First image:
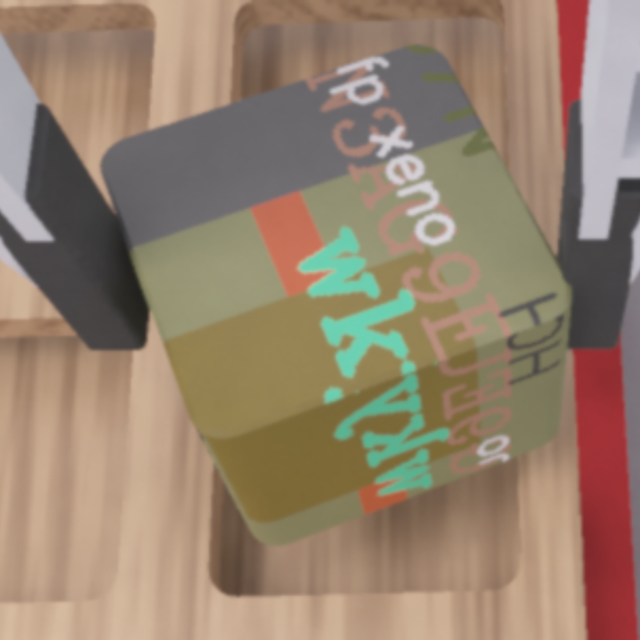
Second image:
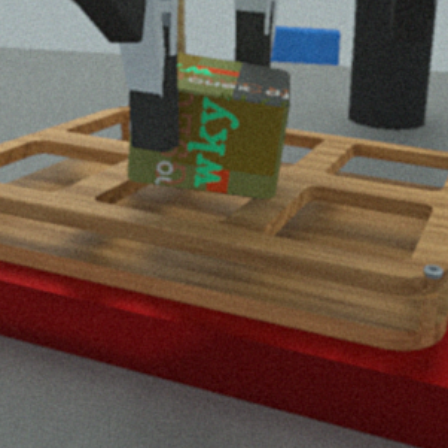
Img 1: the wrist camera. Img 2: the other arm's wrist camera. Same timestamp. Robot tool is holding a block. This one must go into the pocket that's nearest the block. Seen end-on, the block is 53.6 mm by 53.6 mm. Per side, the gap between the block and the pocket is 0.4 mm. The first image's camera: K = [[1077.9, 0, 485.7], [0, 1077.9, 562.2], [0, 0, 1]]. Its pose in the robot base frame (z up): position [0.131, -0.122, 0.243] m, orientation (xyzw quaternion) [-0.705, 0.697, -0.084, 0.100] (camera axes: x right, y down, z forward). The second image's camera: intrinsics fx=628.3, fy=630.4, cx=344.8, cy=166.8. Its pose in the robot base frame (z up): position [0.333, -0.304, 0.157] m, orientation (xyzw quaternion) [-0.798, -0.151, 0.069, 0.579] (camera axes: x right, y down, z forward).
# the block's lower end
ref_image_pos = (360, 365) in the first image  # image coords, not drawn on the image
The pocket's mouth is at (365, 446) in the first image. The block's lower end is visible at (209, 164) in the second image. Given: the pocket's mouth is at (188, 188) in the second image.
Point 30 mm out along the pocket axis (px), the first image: (339, 374)
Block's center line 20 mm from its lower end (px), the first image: (344, 294)
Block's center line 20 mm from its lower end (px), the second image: (215, 116)
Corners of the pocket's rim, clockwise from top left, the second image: (88, 200), (166, 160), (276, 178), (217, 225)
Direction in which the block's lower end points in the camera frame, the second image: [-0.18, 0.92, 0.35]
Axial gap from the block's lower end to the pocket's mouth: 12 mm
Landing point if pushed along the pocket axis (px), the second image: (209, 193)
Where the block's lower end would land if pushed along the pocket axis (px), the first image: (369, 395)
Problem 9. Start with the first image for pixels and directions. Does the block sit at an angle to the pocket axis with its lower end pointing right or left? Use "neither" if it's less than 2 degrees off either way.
Left
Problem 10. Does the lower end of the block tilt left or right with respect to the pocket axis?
Left
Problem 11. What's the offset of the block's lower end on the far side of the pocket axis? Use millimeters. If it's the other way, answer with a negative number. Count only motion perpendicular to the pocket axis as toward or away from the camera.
9
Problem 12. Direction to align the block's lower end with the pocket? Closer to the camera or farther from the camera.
Closer
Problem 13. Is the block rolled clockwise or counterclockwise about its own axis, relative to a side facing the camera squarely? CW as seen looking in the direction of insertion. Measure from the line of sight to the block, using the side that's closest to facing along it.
Counterclockwise
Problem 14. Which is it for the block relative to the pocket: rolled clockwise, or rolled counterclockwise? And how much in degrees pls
21.8 degrees counterclockwise
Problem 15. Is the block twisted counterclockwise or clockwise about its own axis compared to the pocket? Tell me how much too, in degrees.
21.8 degrees counterclockwise
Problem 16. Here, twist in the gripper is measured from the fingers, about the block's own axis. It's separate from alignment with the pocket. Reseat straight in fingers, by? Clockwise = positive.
+23.5°
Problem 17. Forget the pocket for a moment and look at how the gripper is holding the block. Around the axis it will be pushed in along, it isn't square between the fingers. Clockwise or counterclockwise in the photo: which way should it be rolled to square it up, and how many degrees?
clockwise, 23.5 degrees
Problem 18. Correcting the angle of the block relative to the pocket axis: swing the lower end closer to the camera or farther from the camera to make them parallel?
Farther
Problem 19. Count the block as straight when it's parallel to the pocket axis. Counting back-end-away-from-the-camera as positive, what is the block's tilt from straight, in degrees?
6.9 degrees
